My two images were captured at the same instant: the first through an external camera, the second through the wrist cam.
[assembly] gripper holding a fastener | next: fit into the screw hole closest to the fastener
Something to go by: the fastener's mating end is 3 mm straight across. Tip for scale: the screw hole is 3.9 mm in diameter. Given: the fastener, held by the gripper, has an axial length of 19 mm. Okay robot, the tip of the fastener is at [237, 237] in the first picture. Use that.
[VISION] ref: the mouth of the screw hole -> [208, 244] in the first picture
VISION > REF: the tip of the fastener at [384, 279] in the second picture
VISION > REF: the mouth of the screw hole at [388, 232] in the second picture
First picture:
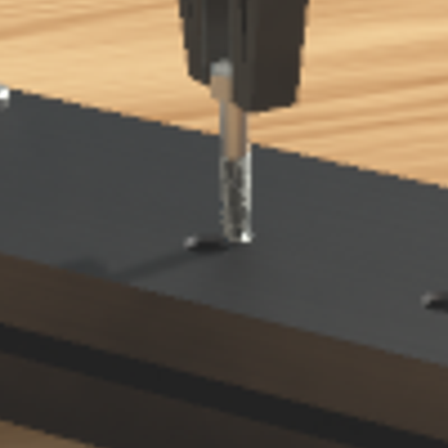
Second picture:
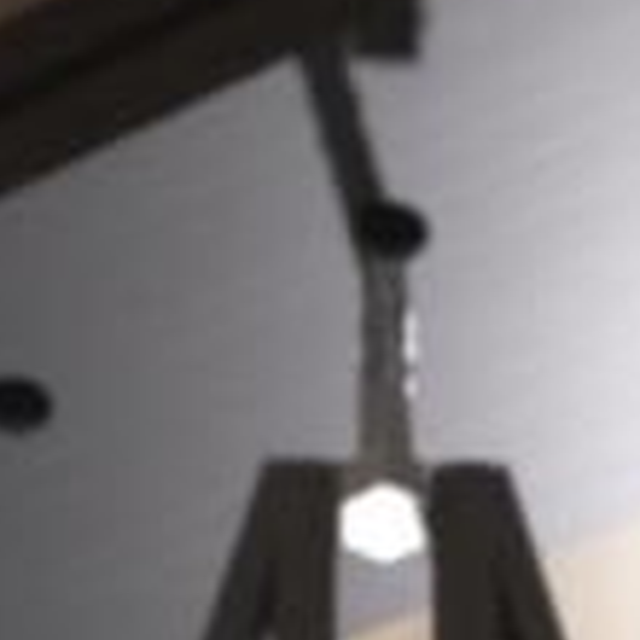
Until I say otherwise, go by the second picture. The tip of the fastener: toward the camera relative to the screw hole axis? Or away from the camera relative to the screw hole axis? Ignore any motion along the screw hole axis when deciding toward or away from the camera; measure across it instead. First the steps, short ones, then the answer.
The second picture: leading end at [384, 279], screw hole at [388, 232]
The first picture: leading end at [237, 237], screw hole at [208, 244]
Let g be the gap along the axis, d the offset away from the second picture's camera, and s the offset to the right in the second picture
s ≈ -0.1 mm
In the second picture it looks 2.6 mm out along the axis: 0.67 g + 0.74 d = 2.6
In the first picture it looks 3.0 mm across the axis (right is positive): 0.88 d - 0.48 s = 3.0
Solving: g = 0.2 mm, d = 3.4 mm
Final answer: away

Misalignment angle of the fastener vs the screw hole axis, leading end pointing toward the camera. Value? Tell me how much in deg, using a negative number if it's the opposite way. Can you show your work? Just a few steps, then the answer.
Leading end at [384, 279]
10 mm back along its center line: [384, 403]
If it were straight, that would be at [381, 409]
The difference has a component of 6.8 px toward the camera
At about 13.63 px/mm, that's 6.8 / 13.63 = 0.5 mm
Its rear end leans asin(0.5 / 10) = 3° that way, so its leading end points away from the camera
Final answer: -3
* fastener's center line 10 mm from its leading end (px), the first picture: [235, 146]
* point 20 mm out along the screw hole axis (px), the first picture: [213, 60]
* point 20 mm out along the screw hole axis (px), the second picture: [381, 507]
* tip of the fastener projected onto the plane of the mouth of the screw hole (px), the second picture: [384, 276]
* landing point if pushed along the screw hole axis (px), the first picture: [237, 239]

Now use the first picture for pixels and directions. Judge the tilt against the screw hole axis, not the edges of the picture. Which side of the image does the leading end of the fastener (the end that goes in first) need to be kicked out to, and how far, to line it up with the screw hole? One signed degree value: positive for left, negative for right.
3°

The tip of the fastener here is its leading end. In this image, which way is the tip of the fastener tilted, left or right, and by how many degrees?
Right, 3 degrees
